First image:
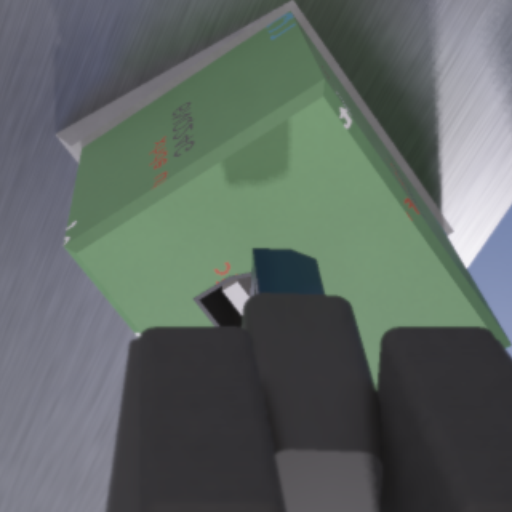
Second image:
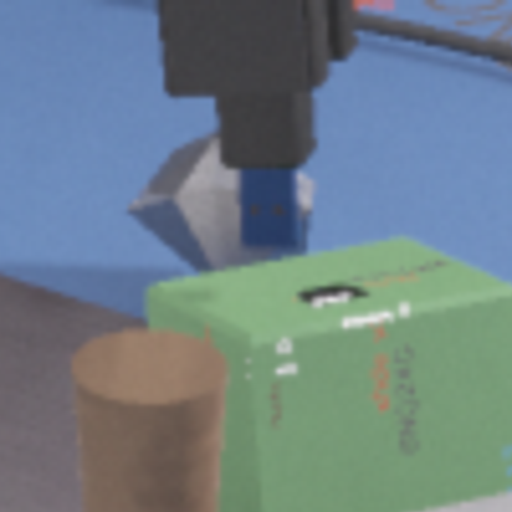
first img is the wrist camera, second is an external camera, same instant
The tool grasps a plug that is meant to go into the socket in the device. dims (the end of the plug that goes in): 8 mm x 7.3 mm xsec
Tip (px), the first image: (282, 278)
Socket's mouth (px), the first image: (245, 308)
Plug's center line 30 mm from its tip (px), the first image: (319, 482)
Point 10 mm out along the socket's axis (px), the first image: (253, 359)
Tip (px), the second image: (274, 242)
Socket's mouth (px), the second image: (330, 294)
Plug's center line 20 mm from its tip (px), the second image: (264, 102)
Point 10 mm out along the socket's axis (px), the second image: (325, 224)
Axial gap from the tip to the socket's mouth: 7 mm
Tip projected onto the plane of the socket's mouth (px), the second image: (277, 289)
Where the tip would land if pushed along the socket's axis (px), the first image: (275, 247)

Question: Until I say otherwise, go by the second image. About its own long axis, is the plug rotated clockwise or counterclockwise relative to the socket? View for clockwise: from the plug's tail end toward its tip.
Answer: Clockwise

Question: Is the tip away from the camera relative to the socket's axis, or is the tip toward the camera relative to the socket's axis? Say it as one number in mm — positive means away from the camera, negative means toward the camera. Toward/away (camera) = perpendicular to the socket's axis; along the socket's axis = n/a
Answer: 5

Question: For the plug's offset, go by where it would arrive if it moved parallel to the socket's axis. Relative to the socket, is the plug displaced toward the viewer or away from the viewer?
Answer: Away from the viewer

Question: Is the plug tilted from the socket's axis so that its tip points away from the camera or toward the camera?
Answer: Away

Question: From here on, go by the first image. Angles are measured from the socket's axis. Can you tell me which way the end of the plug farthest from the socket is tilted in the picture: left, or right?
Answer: Left

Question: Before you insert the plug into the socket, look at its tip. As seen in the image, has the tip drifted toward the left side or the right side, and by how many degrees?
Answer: The right side, 2 degrees
